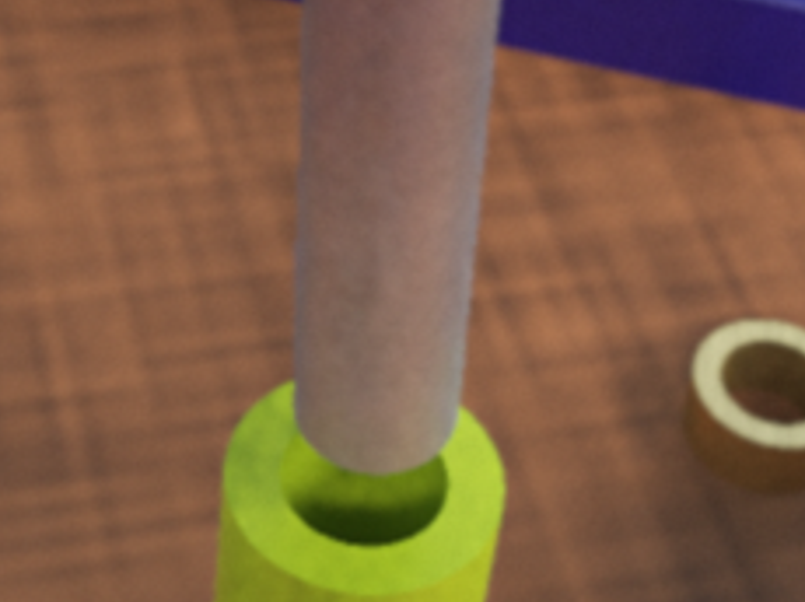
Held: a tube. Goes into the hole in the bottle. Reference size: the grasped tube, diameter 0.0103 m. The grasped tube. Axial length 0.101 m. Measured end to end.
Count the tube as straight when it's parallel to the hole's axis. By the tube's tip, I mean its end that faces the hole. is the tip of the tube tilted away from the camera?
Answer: yes
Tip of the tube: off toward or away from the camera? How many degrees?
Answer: Away, 1.8°
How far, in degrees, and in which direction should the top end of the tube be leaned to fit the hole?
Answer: 2.7° to the right
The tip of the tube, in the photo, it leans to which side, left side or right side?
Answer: right
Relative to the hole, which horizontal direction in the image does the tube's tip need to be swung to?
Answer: Left
